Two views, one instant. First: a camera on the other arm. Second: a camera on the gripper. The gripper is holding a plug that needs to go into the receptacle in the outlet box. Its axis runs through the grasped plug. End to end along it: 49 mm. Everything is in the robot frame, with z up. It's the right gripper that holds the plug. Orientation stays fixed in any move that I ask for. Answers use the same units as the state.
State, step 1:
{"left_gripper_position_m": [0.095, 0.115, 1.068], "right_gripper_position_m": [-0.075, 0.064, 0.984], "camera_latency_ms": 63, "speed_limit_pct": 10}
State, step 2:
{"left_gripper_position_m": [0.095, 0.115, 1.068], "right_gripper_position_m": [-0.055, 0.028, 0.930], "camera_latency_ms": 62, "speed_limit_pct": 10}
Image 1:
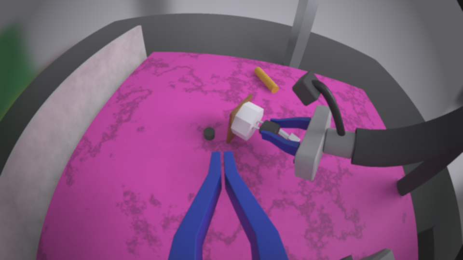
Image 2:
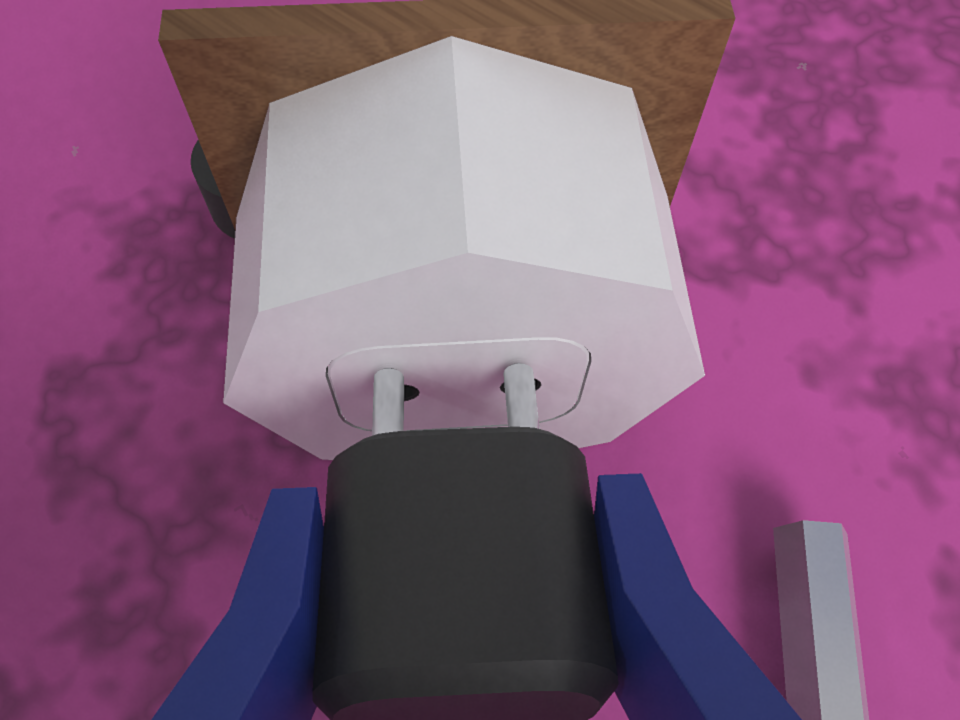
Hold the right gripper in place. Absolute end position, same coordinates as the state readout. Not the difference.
[-0.055, 0.028, 0.930]

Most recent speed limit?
10%
